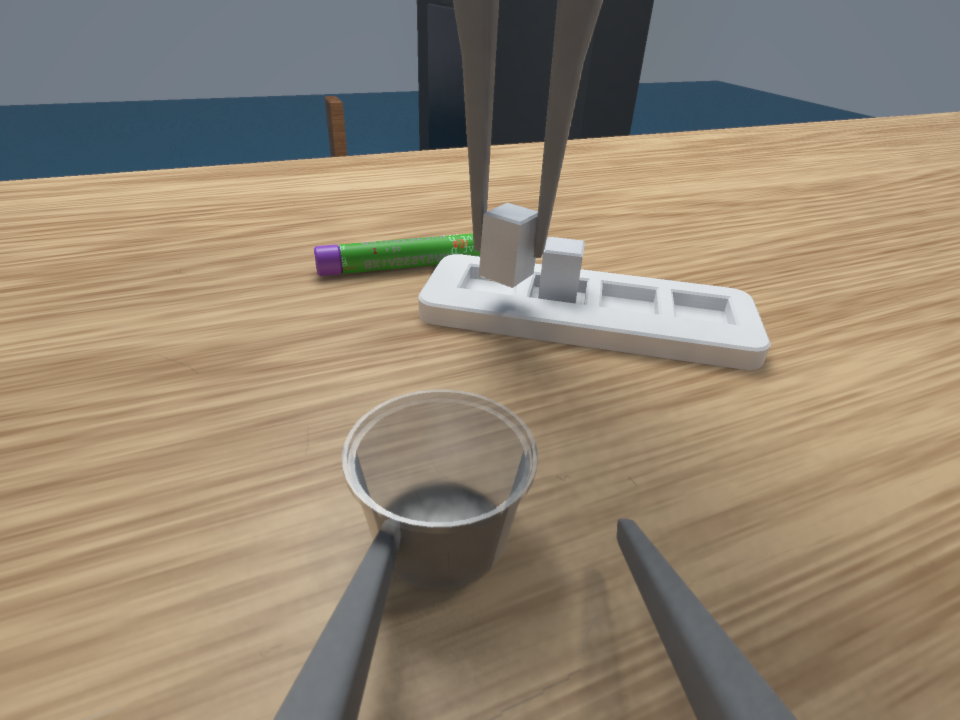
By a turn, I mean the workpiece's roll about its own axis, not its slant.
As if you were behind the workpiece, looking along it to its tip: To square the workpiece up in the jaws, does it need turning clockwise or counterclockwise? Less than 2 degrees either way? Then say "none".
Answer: counterclockwise

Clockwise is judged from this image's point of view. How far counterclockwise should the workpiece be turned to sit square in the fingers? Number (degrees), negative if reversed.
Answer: 22

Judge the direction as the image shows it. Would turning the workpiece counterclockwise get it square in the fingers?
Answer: yes

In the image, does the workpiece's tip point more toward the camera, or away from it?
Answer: away

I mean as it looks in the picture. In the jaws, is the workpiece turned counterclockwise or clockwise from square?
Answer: clockwise
